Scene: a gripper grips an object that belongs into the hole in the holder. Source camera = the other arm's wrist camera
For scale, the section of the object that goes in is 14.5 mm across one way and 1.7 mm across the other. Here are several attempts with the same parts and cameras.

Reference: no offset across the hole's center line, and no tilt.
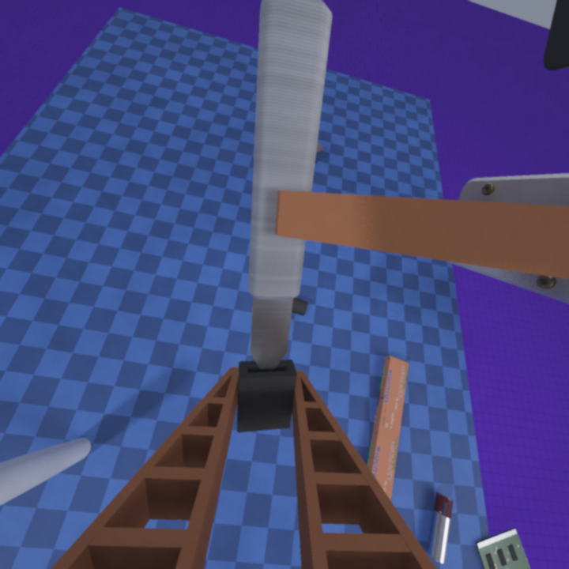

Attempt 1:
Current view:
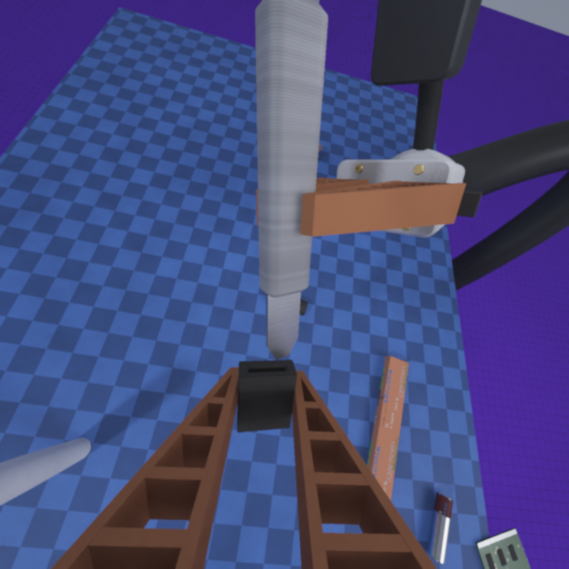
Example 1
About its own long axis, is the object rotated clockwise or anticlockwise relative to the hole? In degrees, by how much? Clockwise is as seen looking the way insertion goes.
20° anticlockwise

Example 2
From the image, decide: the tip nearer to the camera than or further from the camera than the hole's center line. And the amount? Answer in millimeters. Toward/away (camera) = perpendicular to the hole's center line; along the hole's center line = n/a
7.8 mm further
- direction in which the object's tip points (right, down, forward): [-0.03, 0.91, 0.41]

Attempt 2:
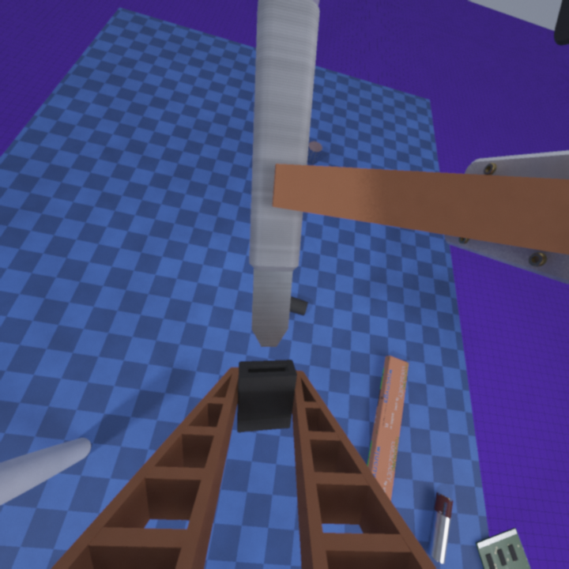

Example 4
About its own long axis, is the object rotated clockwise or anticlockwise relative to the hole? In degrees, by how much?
1° clockwise

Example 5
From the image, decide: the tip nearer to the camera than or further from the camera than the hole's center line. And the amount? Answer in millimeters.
3.0 mm further
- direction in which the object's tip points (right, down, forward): [-0.07, 0.97, 0.25]

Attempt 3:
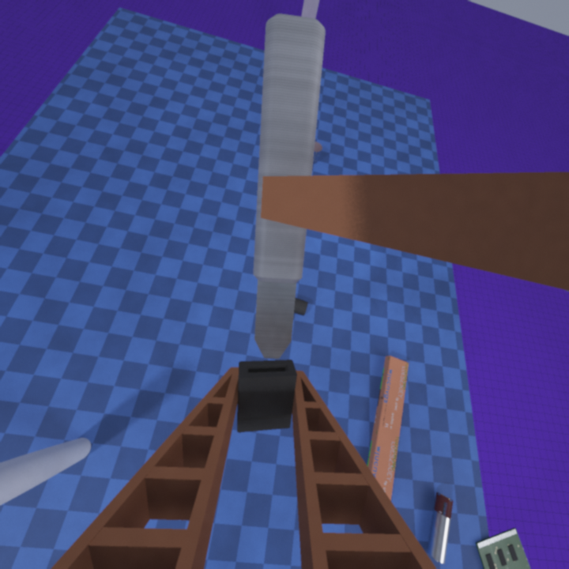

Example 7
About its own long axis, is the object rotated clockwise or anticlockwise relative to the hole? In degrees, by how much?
7° clockwise

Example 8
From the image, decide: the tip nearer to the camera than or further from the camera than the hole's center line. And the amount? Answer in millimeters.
1.0 mm further
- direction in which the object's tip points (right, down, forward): [-0.08, 0.97, 0.22]

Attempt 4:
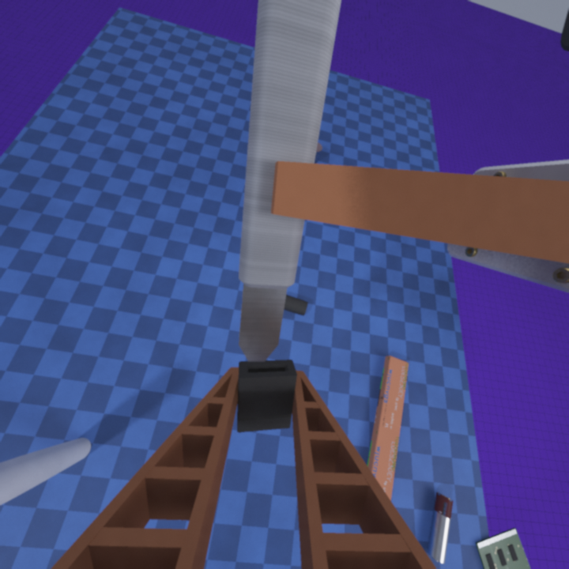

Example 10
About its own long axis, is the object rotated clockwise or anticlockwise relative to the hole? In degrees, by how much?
1° anticlockwise

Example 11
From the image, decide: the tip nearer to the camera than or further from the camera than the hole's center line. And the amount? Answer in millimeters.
4.3 mm nearer
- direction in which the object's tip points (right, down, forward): [-0.14, 0.92, 0.38]

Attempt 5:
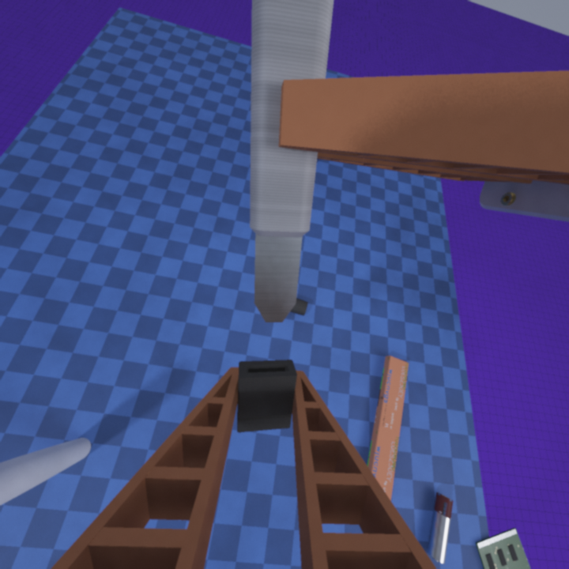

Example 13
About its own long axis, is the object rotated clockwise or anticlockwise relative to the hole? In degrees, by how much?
3° clockwise

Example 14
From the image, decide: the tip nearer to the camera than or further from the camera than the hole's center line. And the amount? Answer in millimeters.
3.0 mm nearer
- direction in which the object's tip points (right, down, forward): [-0.07, 0.91, 0.40]

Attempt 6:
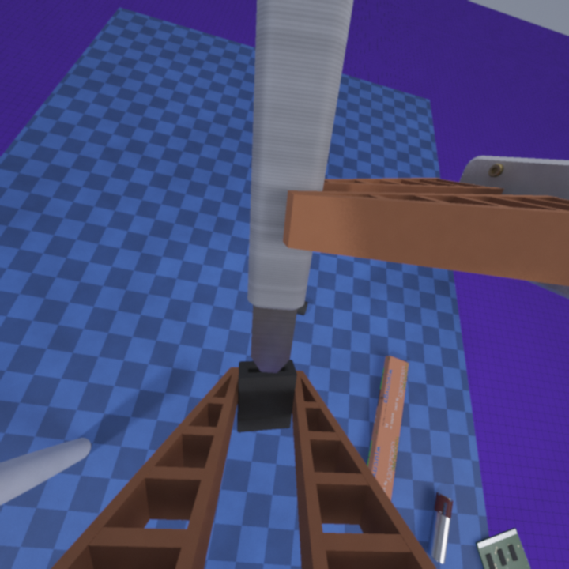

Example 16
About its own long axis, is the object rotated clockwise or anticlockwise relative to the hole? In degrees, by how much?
9° clockwise

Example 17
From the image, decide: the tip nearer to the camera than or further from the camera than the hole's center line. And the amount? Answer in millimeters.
4.4 mm nearer
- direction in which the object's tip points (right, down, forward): [-0.10, 0.87, 0.48]

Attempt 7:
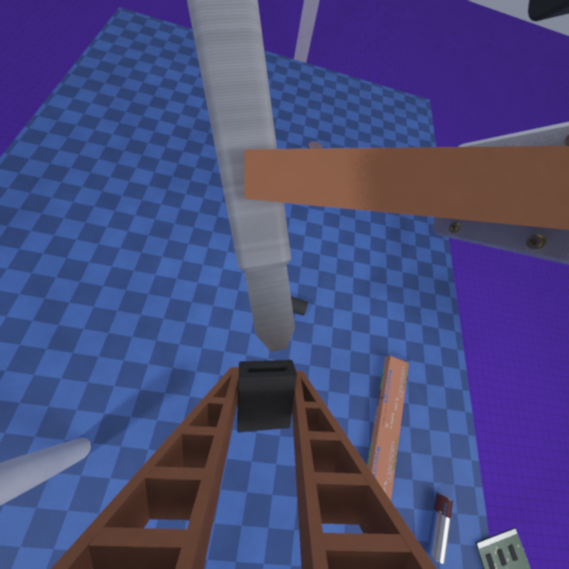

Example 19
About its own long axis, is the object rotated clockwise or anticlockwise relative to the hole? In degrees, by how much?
0°

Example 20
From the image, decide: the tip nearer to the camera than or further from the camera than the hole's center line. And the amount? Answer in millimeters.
3.2 mm nearer
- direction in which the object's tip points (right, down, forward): [0.13, 0.95, 0.27]
